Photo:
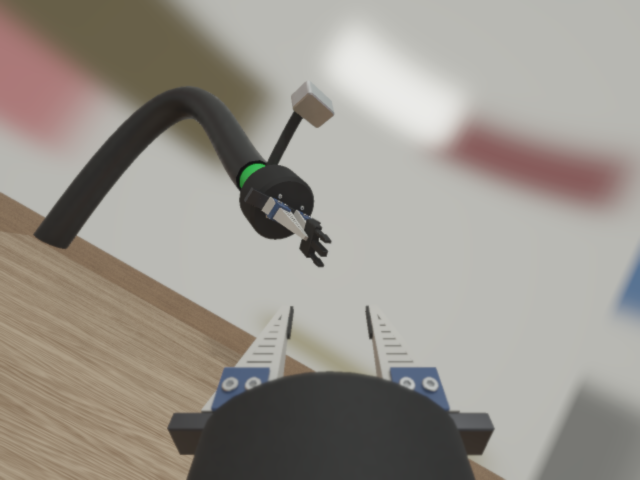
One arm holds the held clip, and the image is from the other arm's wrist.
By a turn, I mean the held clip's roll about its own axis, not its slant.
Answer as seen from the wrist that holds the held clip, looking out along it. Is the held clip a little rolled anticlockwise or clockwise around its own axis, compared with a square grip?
clockwise
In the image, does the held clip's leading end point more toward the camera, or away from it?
toward
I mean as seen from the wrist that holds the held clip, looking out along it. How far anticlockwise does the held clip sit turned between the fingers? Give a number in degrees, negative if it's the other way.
-21
